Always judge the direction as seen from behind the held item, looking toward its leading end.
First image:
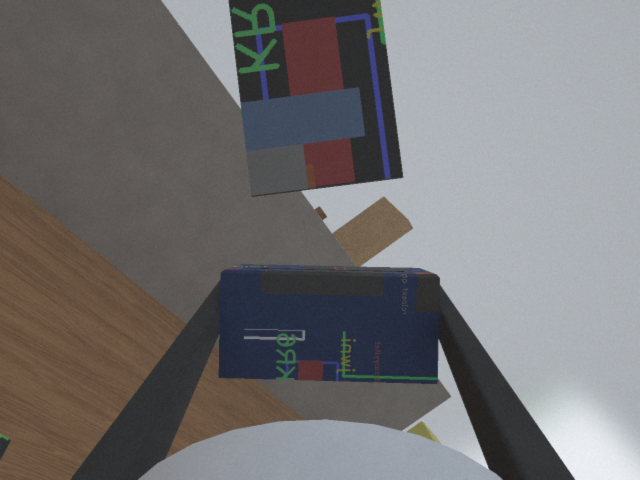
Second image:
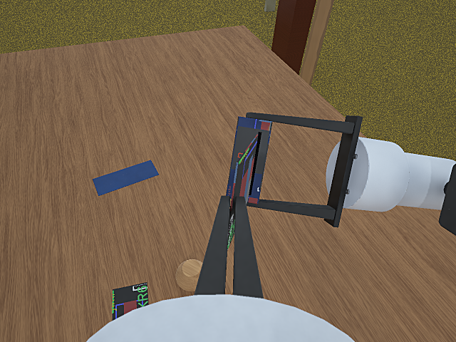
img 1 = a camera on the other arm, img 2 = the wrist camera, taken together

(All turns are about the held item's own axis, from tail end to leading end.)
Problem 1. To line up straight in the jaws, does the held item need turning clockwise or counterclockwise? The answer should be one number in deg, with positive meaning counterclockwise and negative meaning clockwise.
5
